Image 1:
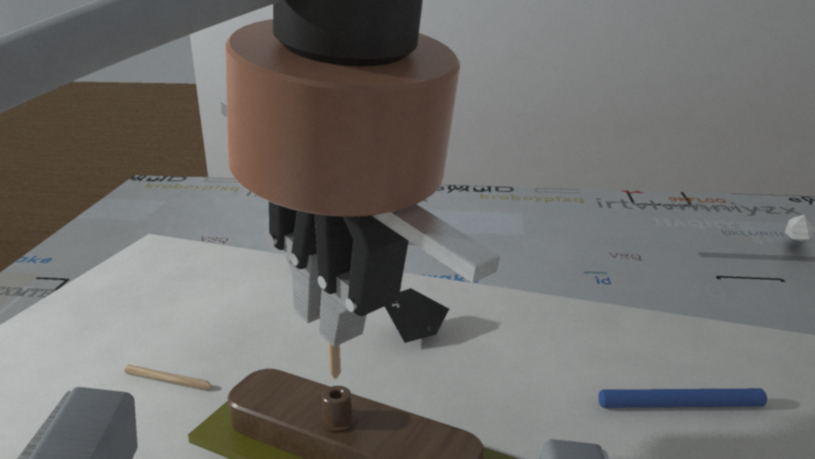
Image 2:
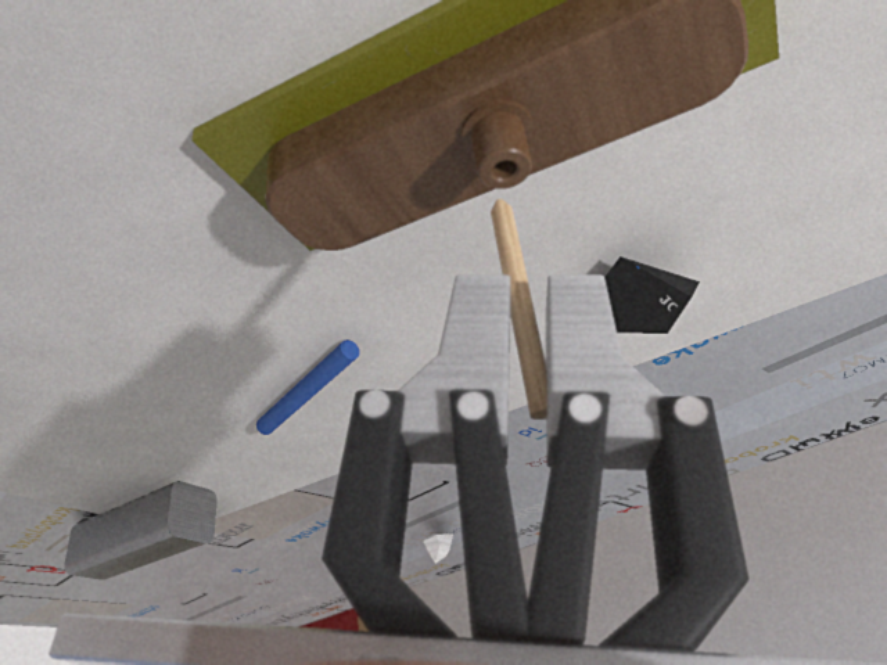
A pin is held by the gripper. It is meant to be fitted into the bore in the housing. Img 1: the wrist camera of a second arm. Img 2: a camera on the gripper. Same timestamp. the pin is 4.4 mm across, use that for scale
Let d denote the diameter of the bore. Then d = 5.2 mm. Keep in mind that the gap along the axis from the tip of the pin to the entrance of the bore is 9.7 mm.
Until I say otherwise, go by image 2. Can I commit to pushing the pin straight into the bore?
No. Shift the pin 2.3 mm to the right and 2.1 mm away from the viewer. Then guide it straight in.
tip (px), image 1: (335, 377)
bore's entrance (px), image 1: (336, 393)
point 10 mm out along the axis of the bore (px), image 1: (335, 372)
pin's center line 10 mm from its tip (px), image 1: (334, 355)
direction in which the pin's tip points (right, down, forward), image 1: [0.00, 0.93, 0.38]
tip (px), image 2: (499, 201)
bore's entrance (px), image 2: (505, 171)
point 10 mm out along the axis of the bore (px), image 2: (512, 206)
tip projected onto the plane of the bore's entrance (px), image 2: (493, 166)
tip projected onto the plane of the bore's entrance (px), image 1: (336, 398)
